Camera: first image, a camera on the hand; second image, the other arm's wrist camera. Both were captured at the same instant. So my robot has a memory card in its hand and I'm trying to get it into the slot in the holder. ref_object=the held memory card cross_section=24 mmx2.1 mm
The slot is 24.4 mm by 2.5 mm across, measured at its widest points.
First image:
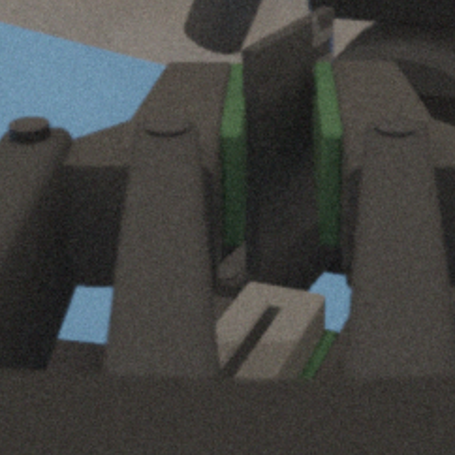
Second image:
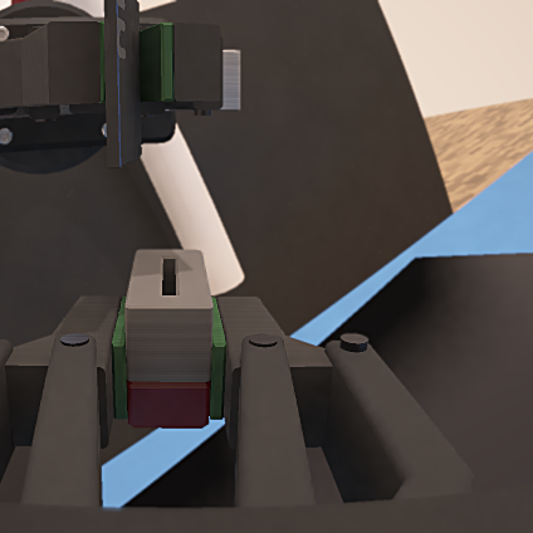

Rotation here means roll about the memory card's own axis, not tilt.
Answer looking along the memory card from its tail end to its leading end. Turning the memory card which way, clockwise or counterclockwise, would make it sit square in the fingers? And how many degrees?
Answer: counterclockwise, 26.4°

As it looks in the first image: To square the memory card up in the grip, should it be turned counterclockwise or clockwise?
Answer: counterclockwise

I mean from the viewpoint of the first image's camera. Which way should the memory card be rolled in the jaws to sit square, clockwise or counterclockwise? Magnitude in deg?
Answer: counterclockwise, 26.4°

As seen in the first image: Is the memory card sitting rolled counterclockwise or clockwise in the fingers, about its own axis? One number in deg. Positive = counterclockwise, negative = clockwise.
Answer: -26.4
